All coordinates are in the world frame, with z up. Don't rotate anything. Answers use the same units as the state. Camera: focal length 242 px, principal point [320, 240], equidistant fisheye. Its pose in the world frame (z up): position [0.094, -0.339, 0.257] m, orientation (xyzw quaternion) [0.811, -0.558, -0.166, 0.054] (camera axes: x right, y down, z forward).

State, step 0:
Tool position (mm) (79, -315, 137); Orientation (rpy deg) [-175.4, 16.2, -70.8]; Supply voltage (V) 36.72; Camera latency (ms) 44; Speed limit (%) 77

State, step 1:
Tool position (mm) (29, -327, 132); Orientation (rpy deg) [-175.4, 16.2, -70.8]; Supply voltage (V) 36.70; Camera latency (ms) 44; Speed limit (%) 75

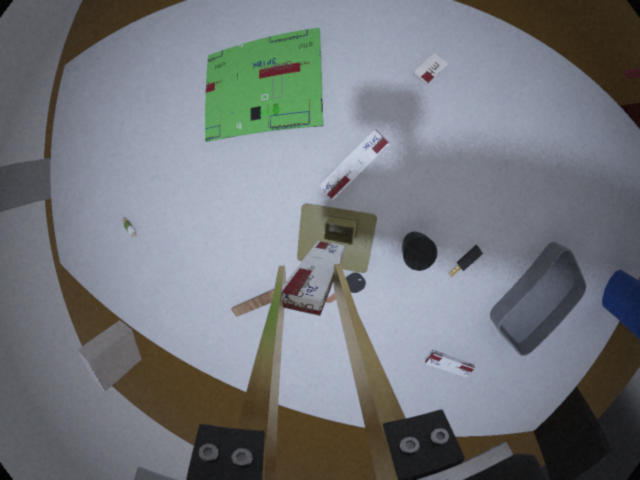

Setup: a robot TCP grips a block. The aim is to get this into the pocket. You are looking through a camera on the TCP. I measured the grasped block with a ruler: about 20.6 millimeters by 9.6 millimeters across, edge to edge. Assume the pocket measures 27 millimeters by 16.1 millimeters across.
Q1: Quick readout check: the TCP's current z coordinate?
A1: 132 mm
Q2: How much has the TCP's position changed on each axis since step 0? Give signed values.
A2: (-50, -12, -5)
